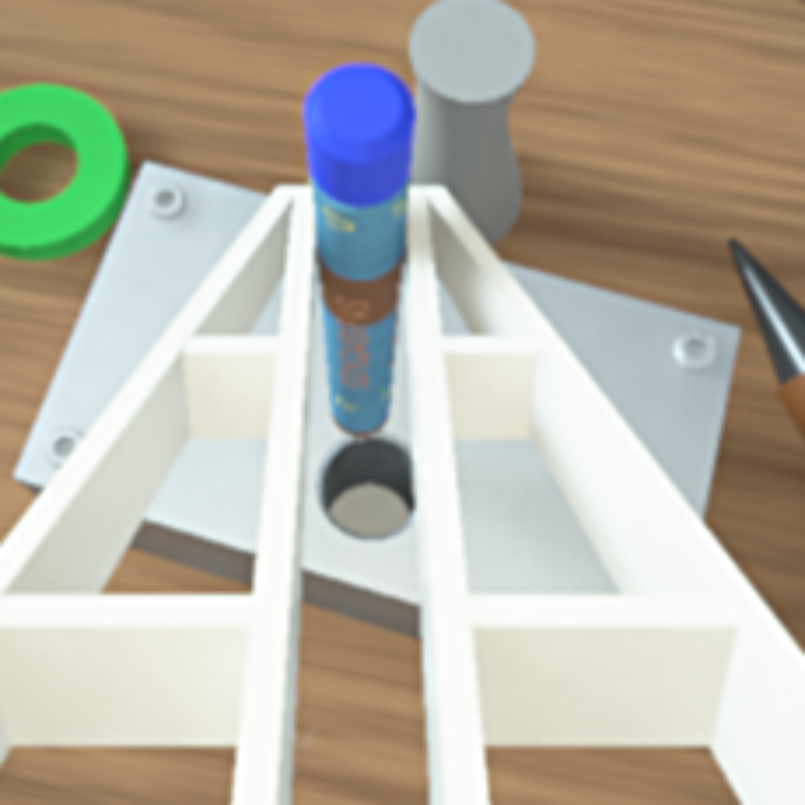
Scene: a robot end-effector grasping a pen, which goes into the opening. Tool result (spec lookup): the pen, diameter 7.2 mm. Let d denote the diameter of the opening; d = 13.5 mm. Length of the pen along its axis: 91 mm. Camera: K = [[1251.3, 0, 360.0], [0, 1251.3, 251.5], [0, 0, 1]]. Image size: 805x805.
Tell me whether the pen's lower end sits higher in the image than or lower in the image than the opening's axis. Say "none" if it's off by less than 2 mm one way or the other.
Higher
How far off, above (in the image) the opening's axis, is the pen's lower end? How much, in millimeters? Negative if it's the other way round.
4.8
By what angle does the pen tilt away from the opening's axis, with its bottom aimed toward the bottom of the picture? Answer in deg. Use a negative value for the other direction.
-1
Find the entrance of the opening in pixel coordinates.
[371, 484]
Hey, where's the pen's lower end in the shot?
[360, 439]
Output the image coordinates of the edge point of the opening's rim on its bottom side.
[371, 535]
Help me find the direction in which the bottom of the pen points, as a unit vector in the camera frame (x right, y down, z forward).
[0.00, 0.37, 0.93]
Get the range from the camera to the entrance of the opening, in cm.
17.0 cm
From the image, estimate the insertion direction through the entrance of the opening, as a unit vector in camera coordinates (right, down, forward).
[0.00, 0.39, 0.92]
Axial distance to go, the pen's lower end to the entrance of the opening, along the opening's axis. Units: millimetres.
Hard to tell when looking along the axis: probably 1 to 19 mm. A look from the side would help.
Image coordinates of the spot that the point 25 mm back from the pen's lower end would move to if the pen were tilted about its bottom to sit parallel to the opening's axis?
[361, 383]
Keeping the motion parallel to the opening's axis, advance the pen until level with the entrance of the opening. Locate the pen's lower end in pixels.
[360, 449]
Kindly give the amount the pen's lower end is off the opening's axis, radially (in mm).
5.0 mm
